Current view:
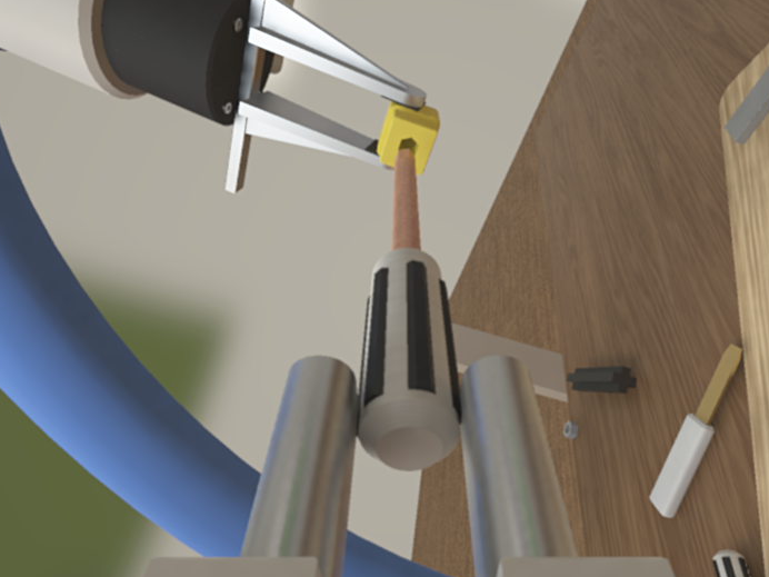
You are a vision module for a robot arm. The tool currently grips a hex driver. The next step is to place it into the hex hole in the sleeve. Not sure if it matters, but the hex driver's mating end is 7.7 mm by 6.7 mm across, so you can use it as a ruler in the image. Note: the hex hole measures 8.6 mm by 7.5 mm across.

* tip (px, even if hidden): (405, 157)
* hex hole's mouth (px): (408, 147)
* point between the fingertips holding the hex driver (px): (408, 389)
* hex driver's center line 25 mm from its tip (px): (405, 182)
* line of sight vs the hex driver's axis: 19°
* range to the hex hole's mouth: 21.8 cm
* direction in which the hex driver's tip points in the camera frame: [-0.01, -0.56, 0.83]
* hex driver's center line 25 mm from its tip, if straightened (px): (404, 185)
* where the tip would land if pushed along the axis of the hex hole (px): (405, 142)
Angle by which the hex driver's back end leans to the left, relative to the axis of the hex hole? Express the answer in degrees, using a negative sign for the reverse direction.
-1
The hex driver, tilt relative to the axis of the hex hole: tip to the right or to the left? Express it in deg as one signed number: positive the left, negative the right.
1
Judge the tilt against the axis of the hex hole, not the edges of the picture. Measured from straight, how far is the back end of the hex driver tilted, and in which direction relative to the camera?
3°, toward the camera
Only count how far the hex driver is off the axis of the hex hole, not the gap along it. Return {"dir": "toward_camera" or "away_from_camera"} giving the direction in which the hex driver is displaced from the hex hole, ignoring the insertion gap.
{"dir": "toward_camera"}
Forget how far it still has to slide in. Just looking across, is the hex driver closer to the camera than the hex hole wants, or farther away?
closer
